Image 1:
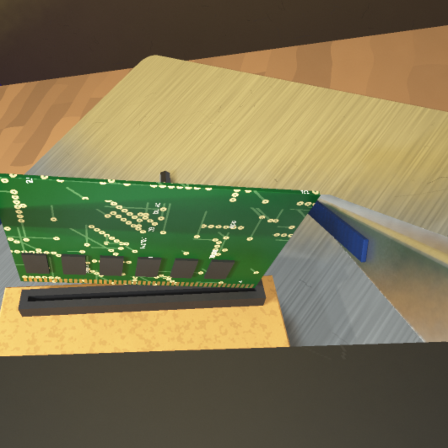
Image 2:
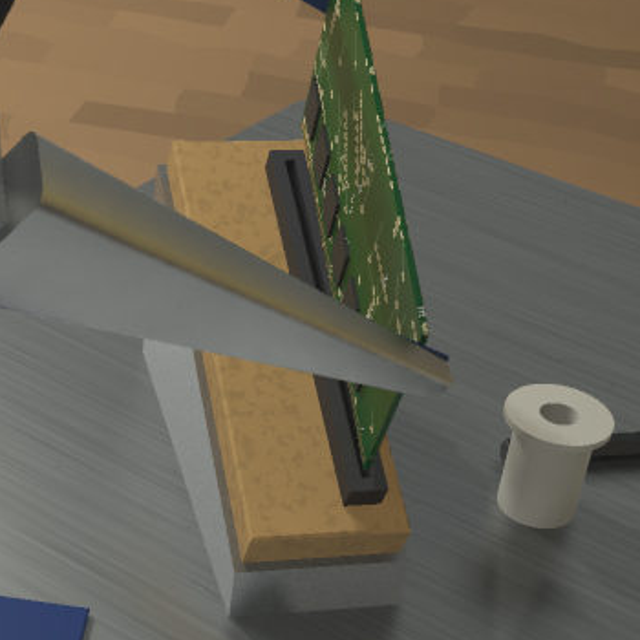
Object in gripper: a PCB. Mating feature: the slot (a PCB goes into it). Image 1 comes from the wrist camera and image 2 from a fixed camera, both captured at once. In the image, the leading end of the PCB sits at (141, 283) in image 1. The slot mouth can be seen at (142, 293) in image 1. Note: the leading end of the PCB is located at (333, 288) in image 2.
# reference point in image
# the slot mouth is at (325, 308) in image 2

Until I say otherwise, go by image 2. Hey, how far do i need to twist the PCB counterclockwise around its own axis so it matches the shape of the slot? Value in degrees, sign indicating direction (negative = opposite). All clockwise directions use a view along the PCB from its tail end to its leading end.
+1

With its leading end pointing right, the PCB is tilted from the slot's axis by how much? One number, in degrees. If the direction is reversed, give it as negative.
+2

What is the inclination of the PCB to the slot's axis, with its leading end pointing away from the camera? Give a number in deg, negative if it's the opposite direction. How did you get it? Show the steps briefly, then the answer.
If it were straight, the PCB would be seen about 40° from end-on
It's seen about 31° from end-on
Its tail end leans 40 - 31 = 9° towards the camera, so its leading end points away from the camera
Answer: +9
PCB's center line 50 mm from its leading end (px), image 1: (154, 217)
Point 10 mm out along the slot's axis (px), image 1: (141, 281)
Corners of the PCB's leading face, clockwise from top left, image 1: (27, 278), (248, 284), (248, 288), (27, 281)
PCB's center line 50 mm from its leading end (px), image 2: (368, 174)
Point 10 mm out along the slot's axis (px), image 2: (334, 284)
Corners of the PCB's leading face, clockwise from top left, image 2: (302, 132), (308, 131), (368, 459), (361, 459)
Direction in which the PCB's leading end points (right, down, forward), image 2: [-0.06, 0.41, 0.91]
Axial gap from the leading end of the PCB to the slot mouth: 8.1 mm
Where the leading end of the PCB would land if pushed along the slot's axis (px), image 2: (326, 307)
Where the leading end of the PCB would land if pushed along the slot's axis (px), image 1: (141, 292)
